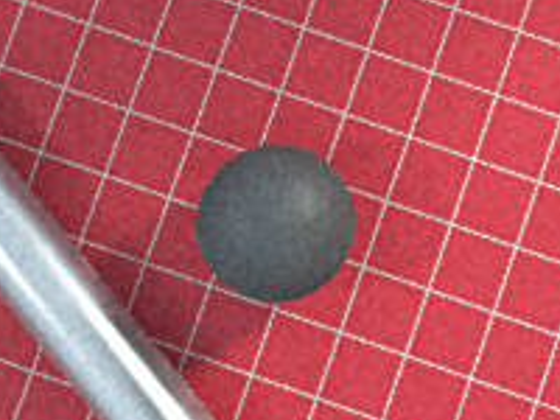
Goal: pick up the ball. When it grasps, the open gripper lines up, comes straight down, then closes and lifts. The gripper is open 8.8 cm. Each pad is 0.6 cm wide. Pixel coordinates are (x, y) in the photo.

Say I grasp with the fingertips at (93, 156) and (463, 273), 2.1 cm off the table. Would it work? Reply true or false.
true
